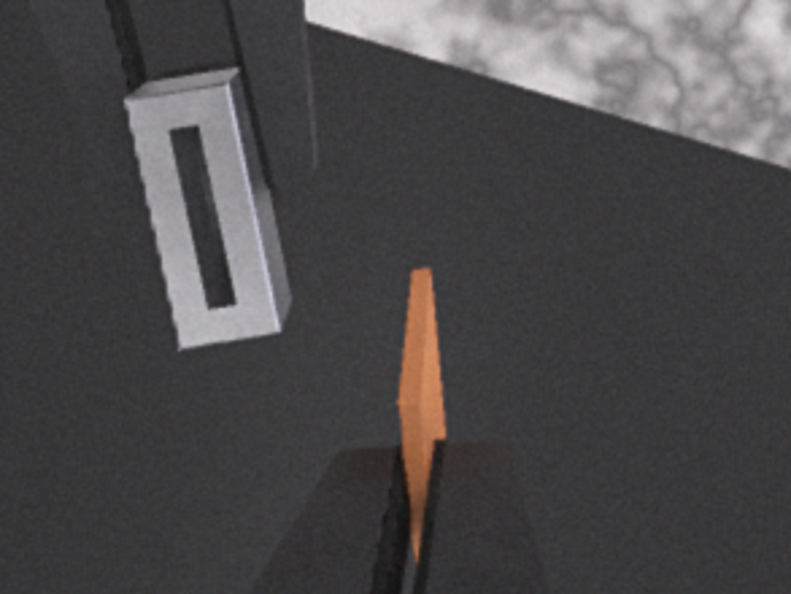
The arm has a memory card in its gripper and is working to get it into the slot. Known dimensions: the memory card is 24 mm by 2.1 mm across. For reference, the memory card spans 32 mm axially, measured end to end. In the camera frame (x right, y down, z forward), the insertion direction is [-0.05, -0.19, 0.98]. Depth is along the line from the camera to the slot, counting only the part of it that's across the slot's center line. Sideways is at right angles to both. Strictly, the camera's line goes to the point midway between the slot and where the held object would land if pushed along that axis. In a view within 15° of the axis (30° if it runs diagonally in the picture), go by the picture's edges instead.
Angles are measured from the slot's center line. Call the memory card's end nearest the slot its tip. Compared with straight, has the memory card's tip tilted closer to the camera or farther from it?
Closer to the camera.

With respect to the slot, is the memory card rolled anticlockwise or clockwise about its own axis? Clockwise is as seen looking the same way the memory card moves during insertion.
clockwise

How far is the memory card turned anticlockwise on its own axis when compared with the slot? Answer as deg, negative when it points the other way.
-5

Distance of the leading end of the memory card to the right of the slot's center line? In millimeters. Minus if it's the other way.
+33.3

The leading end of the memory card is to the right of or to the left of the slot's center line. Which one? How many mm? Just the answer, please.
right, 33.3 mm
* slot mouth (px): [203, 218]
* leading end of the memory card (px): [430, 360]
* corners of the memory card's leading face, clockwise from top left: [412, 269], [430, 267], [446, 448], [429, 449]
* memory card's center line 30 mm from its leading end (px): [421, 500]
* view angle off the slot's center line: 18°
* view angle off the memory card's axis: 27°
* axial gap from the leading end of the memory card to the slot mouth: 27.7 mm
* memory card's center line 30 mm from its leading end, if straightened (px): [423, 472]
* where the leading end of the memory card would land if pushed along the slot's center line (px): [434, 288]
